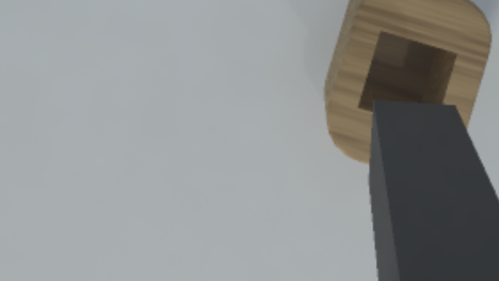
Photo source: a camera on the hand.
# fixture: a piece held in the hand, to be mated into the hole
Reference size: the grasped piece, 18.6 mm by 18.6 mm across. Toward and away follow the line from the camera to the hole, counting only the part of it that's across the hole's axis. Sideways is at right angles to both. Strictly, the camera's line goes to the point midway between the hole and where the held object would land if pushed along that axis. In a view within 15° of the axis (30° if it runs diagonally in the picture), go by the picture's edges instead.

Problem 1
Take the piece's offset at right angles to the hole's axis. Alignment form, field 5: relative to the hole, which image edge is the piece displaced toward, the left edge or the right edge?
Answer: Left edge
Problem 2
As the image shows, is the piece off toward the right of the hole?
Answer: No
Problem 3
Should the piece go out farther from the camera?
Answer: No
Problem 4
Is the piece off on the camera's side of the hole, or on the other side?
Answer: the other side
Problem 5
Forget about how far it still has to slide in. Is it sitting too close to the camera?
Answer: No
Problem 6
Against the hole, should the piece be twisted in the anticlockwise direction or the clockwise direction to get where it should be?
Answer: clockwise
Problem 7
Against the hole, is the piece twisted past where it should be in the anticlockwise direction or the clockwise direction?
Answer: anticlockwise
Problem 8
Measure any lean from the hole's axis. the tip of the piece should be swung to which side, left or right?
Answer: left
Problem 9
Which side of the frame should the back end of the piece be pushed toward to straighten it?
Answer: Right
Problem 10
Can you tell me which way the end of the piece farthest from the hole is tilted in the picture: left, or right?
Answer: Left
